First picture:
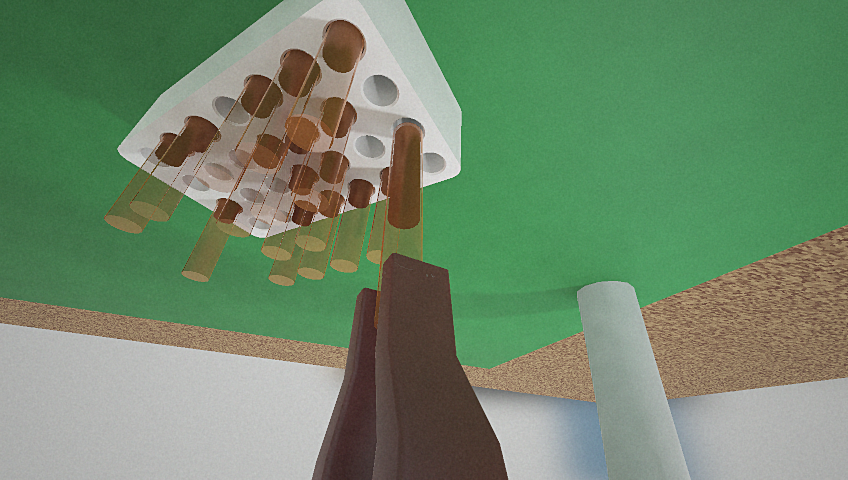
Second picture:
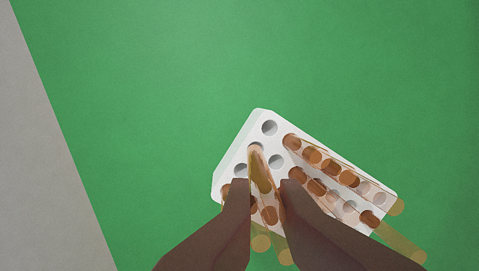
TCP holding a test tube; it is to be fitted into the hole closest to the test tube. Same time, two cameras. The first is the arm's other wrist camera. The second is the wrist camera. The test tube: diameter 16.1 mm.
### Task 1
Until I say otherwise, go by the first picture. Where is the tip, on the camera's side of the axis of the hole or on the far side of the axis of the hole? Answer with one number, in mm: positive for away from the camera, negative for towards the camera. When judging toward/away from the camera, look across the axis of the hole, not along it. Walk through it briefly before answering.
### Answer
The first picture: tip at (408, 134), hole at (407, 132)
The second picture: tip at (254, 151), hole at (255, 150)
Let g be the gap along the axis, d the offset away from the first picture's camera, and s the offset to the right in the first picture
s ≈ 0.2 mm
In the first picture it looks 1.3 mm out along the axis: 0.64 g + 0.77 d = 1.3
In the second picture it looks -2.3 mm across the axis (right is positive): 0.97 d + 0.26 s = -2.3
Solving: g = 4.9 mm, d = -2.4 mm
=> -2.4

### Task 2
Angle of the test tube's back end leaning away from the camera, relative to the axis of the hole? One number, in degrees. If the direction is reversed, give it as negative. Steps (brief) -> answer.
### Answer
Tip at (408, 134)
50 mm back along its center line: (404, 201)
If it were straight, that would be at (397, 208)
The difference has a component of 7.6 px towards the camera
At about 1.39 px/mm, that's 7.6 / 1.39 = 5.5 mm
Its back end leans asin(5.5 / 50) = 6° that way, so its tip points away from the camera
=> -6
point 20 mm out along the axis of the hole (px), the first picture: (404, 157)
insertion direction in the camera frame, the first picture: [0.07, -0.84, 0.54]
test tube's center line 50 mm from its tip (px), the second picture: (258, 169)
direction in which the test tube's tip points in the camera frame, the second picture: [0.02, -0.17, 0.99]
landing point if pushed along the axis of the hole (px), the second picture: (253, 150)
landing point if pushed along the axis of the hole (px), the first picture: (408, 128)

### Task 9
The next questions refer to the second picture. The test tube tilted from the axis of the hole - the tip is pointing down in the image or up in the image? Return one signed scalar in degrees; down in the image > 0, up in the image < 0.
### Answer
1

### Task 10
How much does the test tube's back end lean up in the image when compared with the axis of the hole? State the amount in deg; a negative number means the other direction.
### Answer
1
